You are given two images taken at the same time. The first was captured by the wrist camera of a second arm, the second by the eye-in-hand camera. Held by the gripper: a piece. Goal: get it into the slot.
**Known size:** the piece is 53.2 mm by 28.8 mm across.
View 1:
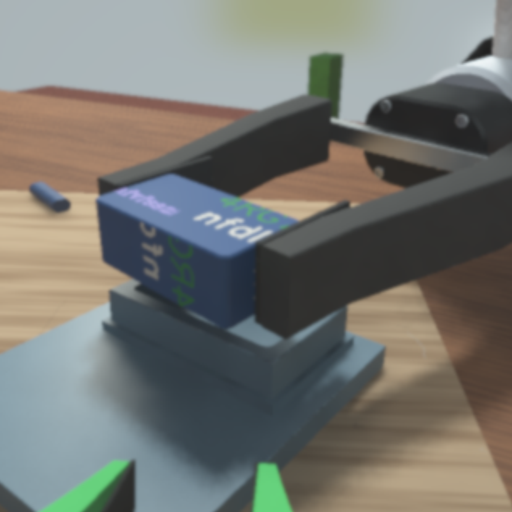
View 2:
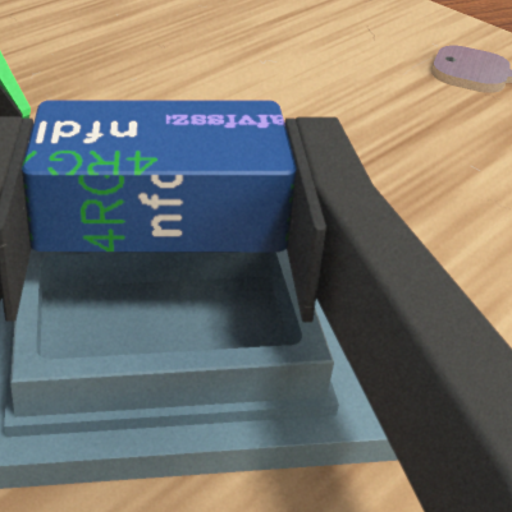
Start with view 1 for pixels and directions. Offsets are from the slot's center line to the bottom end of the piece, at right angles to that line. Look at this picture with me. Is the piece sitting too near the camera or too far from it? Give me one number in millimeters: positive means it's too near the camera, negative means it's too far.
+10 mm

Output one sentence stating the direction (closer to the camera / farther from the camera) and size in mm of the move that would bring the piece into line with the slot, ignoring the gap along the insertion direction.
Move it 10 mm farther from the camera.

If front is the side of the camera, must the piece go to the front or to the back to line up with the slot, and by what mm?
To the back, 10 mm.

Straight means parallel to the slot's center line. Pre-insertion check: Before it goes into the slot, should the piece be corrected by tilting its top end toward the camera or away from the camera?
Its top end should be tilted 3° away from the camera.

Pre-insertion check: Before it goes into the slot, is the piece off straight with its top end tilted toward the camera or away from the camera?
Its top end is tilted 3° toward the camera.

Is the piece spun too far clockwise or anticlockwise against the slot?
clockwise

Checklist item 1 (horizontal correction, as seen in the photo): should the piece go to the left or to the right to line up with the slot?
Right

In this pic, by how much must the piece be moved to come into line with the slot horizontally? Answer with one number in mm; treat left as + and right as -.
-9 mm
